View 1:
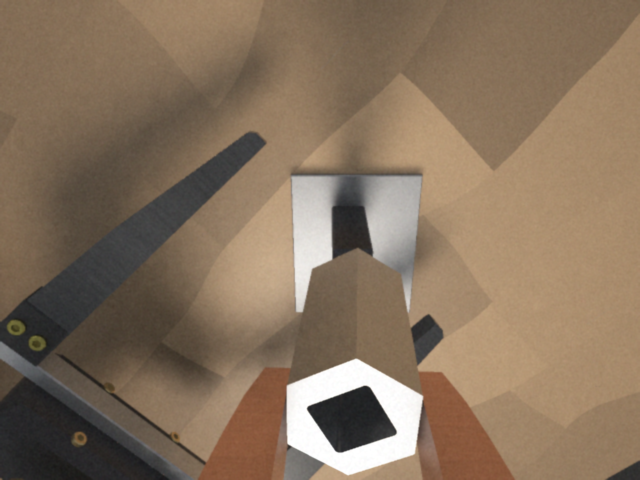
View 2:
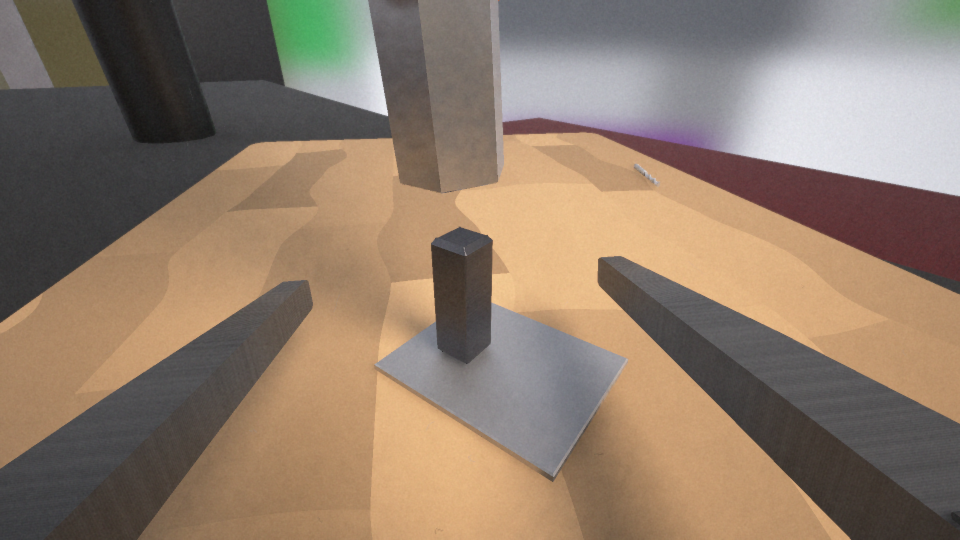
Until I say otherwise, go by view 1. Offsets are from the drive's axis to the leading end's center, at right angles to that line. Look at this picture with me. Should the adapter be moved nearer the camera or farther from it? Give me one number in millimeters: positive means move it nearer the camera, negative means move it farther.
-1.9 mm

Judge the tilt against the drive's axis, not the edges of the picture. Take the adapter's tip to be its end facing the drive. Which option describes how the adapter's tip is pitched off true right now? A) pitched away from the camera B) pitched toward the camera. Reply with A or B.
A

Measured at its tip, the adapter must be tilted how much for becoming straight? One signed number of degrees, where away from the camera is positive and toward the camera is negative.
-3°

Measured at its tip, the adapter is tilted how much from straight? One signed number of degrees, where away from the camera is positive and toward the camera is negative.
+3°

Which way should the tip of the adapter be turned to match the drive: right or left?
Left

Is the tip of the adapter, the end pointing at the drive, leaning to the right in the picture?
Yes

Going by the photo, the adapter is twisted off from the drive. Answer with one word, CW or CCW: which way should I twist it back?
CW

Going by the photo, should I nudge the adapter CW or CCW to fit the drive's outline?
Nudge it 28° CW.
